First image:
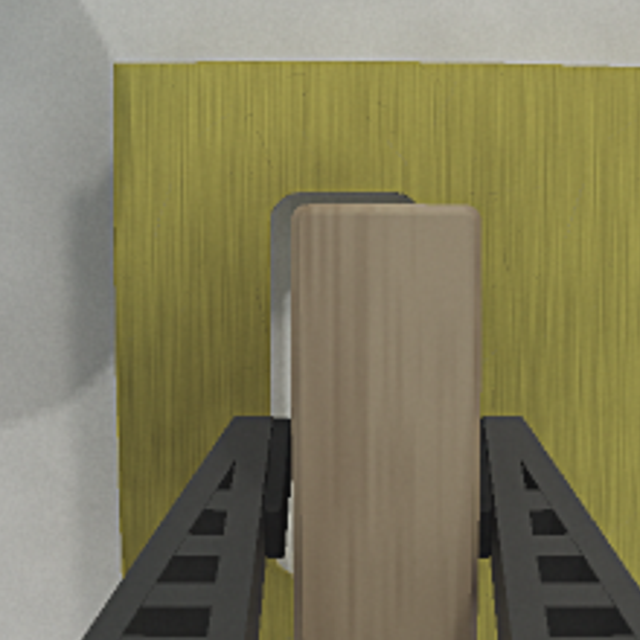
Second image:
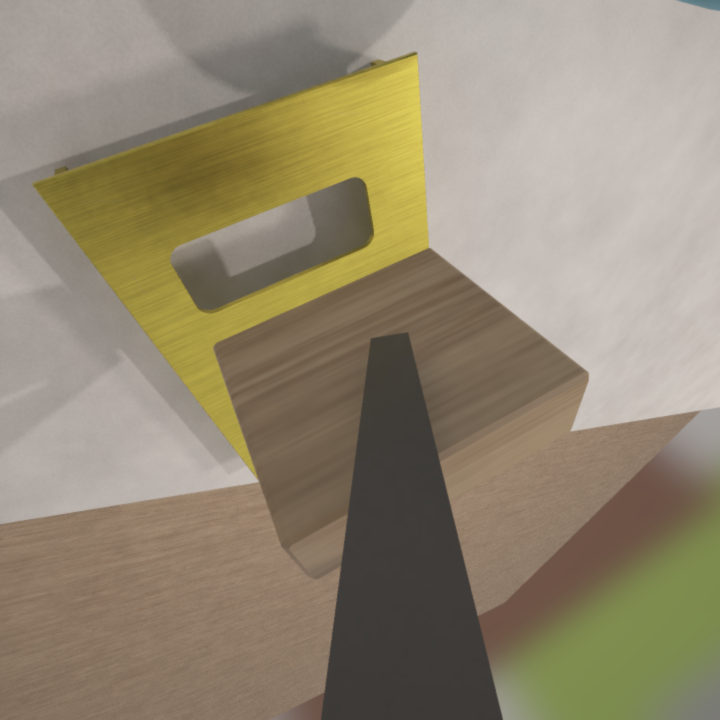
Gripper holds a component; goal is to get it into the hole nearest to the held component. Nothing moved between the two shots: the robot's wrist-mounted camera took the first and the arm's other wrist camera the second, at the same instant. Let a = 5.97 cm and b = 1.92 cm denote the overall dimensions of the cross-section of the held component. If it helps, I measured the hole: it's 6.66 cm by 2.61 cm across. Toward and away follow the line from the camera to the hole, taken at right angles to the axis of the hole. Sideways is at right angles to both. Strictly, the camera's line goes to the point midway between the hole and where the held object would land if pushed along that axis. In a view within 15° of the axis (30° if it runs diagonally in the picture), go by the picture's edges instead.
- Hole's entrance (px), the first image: (347, 387)
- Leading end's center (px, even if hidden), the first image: (360, 425)
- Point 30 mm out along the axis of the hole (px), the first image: (355, 410)
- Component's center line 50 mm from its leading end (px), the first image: (385, 495)
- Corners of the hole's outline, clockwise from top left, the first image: (269, 192), (423, 192), (422, 575), (273, 577)
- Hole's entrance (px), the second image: (282, 247)
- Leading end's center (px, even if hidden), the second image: (334, 320)
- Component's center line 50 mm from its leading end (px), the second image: (444, 471)
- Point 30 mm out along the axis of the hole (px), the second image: (315, 292)
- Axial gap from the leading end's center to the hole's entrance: 44.0 mm
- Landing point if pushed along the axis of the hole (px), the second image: (281, 247)
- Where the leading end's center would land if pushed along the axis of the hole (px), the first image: (347, 388)
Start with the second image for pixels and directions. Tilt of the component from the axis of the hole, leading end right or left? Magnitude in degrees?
0°
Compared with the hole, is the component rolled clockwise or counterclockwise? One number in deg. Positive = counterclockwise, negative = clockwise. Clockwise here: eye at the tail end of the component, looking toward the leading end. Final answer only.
0
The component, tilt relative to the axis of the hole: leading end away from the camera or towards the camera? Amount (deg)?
0°
